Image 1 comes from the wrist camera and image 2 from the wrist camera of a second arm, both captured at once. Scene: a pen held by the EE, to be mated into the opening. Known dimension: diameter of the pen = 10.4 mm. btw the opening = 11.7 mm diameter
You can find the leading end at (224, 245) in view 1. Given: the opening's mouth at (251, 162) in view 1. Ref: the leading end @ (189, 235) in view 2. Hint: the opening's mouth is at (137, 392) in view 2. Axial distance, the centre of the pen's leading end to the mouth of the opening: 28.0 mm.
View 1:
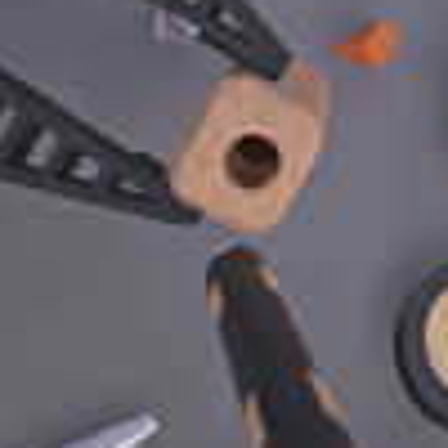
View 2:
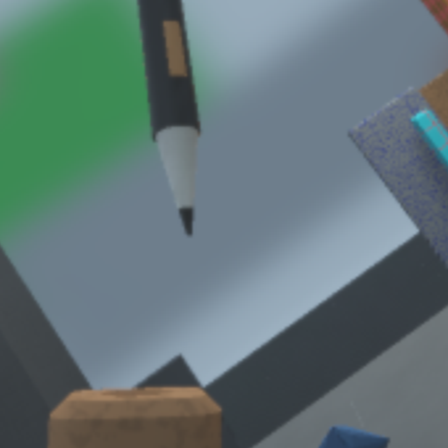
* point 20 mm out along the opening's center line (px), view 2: (139, 277)
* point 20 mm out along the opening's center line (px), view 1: (242, 182)
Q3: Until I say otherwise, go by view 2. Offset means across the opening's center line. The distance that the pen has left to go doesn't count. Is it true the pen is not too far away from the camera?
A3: No
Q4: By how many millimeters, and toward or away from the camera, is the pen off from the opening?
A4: 3.1 mm away from the camera.
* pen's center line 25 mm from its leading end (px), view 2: (174, 121)
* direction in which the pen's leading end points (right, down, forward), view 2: [0.14, 0.88, -0.45]
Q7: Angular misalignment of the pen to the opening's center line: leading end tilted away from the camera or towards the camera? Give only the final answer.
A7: towards
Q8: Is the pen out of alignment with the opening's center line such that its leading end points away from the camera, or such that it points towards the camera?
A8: towards
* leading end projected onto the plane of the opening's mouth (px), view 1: (239, 209)
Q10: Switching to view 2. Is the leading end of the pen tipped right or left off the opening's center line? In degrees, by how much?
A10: 6° right
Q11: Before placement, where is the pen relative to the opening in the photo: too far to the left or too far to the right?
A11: It's too far to the right.
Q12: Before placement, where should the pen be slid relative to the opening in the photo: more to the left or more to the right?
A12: It should be slid more to the left.
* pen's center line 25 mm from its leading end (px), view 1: (238, 281)
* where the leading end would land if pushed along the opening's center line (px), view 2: (190, 389)
